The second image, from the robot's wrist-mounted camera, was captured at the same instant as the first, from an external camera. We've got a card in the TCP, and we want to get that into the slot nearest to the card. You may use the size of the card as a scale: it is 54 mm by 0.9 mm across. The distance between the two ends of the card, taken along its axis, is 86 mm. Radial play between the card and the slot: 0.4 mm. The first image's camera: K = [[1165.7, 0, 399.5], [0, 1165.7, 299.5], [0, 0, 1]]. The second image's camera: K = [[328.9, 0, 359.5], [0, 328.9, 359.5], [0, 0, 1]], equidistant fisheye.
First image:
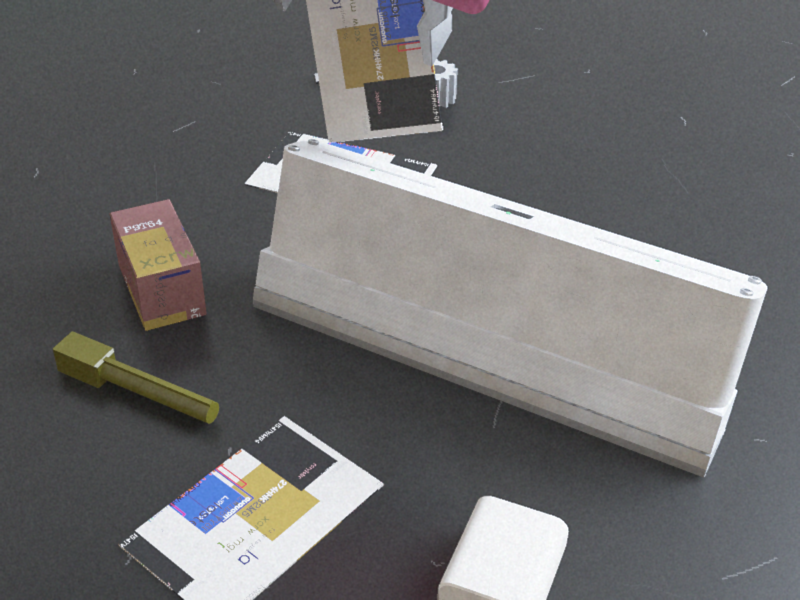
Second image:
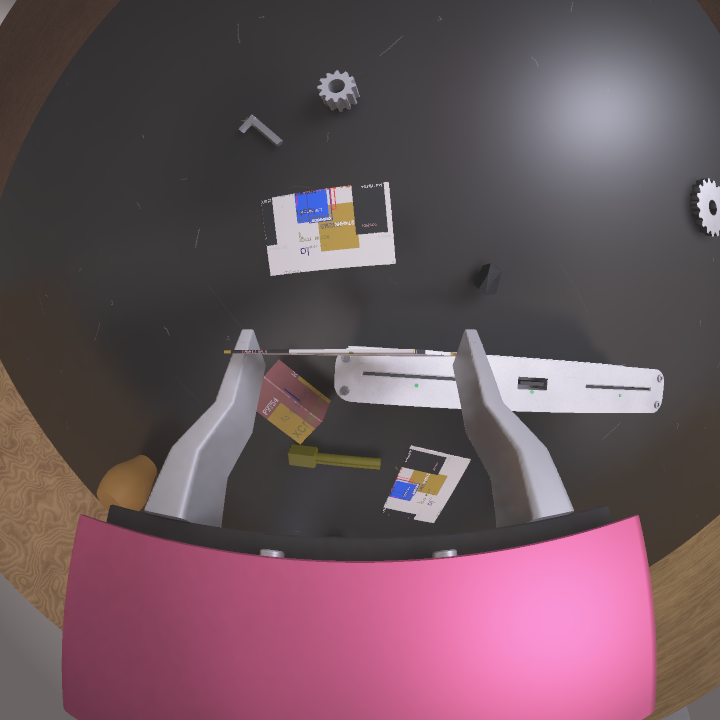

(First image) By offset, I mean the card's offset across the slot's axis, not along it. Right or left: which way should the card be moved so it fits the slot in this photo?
left
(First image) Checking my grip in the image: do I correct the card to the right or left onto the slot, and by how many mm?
Left, 0.8 mm
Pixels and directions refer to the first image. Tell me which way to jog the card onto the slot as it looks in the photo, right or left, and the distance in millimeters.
Left, 0.8 millimeters
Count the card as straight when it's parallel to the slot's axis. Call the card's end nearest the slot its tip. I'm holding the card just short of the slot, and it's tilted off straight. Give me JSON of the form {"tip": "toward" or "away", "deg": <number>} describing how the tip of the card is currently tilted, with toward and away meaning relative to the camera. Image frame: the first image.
{"tip": "toward", "deg": 9}
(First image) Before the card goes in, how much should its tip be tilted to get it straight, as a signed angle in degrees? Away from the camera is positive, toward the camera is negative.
+9°
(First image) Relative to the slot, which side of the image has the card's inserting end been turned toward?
Right
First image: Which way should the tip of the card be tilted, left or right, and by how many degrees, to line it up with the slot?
Left, 19 degrees
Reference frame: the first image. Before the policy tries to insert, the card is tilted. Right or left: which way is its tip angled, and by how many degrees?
Right, 19 degrees
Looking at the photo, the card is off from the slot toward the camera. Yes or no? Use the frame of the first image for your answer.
No
